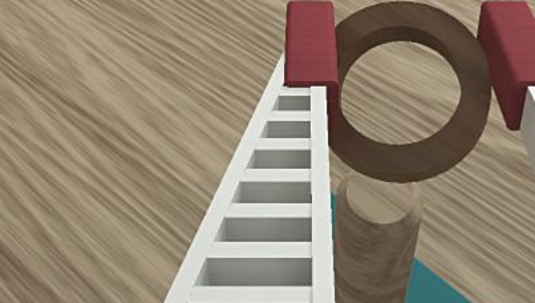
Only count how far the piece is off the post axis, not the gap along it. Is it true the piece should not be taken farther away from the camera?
No
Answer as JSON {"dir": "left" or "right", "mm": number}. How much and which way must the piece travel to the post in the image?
{"dir": "left", "mm": 1.3}
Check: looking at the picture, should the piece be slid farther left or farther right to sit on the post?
Farther left
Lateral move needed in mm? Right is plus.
-1.3 mm
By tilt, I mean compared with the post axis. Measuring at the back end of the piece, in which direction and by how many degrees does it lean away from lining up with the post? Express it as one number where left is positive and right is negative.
+6°
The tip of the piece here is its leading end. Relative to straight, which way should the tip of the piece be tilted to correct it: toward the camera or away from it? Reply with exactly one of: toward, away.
toward
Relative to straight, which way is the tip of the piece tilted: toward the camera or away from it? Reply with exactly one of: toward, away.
away
